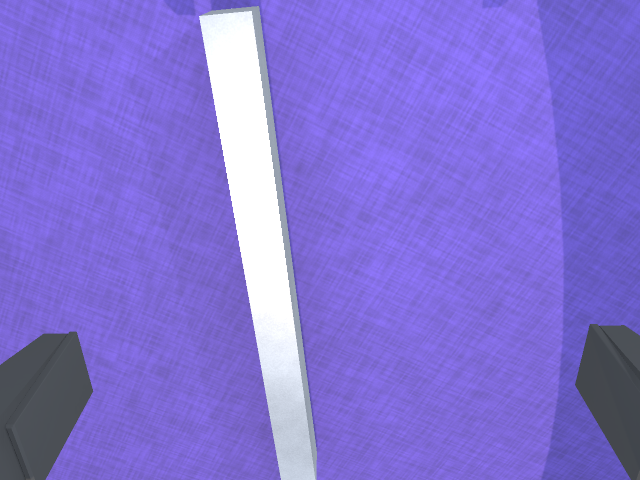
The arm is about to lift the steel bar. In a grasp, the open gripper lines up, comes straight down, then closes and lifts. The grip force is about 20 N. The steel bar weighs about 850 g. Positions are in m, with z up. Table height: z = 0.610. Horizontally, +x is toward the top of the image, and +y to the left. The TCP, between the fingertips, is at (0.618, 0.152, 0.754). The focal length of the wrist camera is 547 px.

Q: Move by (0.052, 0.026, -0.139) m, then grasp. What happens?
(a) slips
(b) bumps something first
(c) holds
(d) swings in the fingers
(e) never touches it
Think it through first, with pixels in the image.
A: Open fingertips: (132, 17) and (388, 10)
Their height above the table: 0.005 m
Way in: clear.
The fingers overlap it by 0.019 m from their tips.
Width at the pads: 0.018 m
Once gripped, the pads press on it head-on.
Weight: about 850 g
Center of mass: (272, 289), 0.119 m horizontally from the middle of where it's gripped
That's more twist than the pads can resist.
Answer: d

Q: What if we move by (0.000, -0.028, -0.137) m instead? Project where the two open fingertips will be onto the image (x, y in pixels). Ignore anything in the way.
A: (278, 150) and (511, 145)

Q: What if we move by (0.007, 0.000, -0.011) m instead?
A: (99, 301) and (568, 294)

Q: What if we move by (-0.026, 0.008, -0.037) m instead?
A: (128, 346) and (477, 341)
